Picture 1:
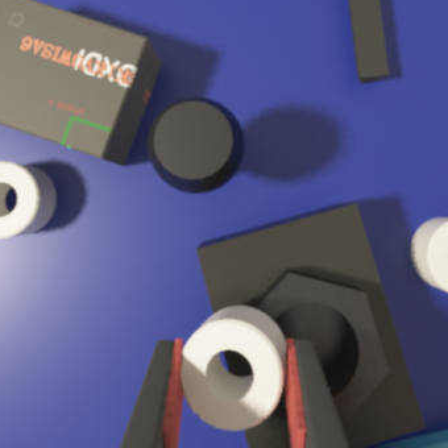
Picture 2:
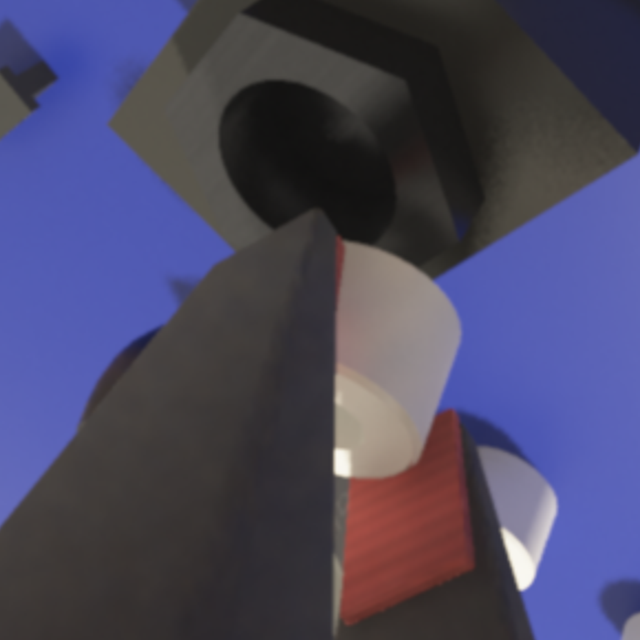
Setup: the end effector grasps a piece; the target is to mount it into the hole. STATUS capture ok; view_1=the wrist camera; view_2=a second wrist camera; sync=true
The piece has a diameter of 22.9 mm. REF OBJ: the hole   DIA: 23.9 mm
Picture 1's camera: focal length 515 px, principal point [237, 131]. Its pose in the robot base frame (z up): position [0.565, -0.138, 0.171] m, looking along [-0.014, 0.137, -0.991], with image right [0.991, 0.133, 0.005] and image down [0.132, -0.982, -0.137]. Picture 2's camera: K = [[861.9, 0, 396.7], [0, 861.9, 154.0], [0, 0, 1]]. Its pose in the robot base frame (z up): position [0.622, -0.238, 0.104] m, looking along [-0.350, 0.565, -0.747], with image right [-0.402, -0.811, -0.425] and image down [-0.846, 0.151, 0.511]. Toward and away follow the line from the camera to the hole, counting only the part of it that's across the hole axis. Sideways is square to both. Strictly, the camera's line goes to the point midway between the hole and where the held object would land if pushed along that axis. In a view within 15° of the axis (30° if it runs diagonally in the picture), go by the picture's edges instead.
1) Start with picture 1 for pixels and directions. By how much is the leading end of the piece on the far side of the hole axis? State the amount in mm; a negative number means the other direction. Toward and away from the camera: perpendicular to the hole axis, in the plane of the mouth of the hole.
-5.2
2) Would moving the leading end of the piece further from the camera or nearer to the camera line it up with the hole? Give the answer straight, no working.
Further
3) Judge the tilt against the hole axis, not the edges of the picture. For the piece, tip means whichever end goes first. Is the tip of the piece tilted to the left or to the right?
The tip is tilted to the right.
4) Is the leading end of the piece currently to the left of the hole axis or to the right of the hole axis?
Left
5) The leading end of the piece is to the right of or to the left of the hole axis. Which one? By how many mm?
Left, 17.2 mm
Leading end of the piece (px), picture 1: [240, 354]
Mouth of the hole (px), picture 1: [312, 351]
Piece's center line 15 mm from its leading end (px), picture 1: [229, 374]
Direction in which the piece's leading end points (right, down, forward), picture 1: [0.17, 0.13, 0.98]
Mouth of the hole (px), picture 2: [304, 171]
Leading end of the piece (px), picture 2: [368, 309]
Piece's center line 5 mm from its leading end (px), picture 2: [353, 342]
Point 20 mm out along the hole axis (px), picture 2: [201, 277]
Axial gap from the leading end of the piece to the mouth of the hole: 3.5 mm
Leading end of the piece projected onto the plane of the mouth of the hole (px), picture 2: [381, 291]
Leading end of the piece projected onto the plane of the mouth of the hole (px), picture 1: [240, 350]
